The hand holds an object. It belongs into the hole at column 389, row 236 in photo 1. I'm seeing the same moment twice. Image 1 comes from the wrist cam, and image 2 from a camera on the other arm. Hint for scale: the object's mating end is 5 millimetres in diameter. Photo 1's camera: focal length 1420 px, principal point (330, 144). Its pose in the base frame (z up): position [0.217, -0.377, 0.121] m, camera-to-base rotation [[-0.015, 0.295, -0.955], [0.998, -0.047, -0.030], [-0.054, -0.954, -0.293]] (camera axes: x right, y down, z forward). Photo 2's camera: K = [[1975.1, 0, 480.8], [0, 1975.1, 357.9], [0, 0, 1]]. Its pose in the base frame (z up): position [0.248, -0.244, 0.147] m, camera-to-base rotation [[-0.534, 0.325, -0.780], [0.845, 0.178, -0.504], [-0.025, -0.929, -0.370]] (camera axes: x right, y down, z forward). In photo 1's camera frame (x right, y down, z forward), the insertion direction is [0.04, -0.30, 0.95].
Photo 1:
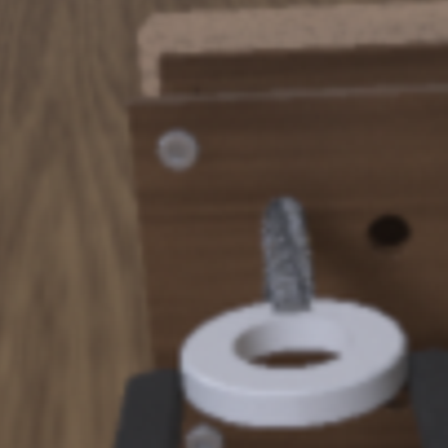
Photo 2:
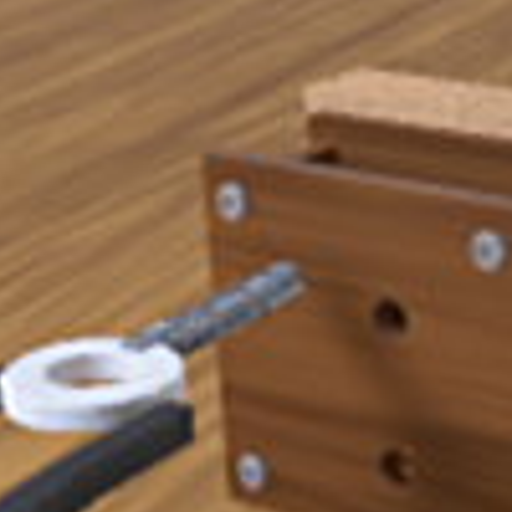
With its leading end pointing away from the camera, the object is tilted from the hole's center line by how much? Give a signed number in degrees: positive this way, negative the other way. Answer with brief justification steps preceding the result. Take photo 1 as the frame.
If it were straight, the object would be seen about 21° from end-on
It's seen about 19° from end-on
Its tail end leans 21 - 19 = 2° toward the camera, so its leading end points away from the camera
So: +2
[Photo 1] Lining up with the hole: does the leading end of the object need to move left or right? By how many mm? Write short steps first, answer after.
Leading end at (284, 217), hole at (389, 236)
Gap along the axis ≈ 5.5 mm
Pushed straight in, it lands at (288, 200)
Its miss has a component of 104.4 px left
Scale that way ≈ 8.7 px/mm
Offset = 104.4 / 8.7 = 12.0 mm
So: Right, 12.0 mm
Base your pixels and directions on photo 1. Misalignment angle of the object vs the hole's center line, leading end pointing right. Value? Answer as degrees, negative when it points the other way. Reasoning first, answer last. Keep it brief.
Leading end at (284, 217)
30 mm back along its center line: (292, 325)
If it were straight, that would be at (261, 330)
The difference has a component of 30.2 px right
At about 11.02 px/mm, that's 30.2 / 11.02 = 2.7 mm
Its tail end leans asin(2.7 / 30) = 5° that way, so its leading end points left
So: -5
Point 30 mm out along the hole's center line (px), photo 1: (389, 347)
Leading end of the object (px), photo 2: (286, 280)
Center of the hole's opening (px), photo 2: (390, 320)
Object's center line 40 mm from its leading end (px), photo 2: (76, 391)
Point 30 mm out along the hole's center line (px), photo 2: (230, 403)
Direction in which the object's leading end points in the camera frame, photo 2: [0.48, -0.33, 0.82]
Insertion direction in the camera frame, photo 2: [0.56, -0.32, 0.77]
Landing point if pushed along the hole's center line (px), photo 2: (314, 267)
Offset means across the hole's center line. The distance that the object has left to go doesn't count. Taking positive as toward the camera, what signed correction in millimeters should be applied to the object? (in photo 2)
+7.5 mm
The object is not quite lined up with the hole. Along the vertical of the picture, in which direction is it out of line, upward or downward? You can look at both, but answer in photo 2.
Upward
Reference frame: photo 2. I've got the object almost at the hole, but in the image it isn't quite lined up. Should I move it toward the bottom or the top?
bottom
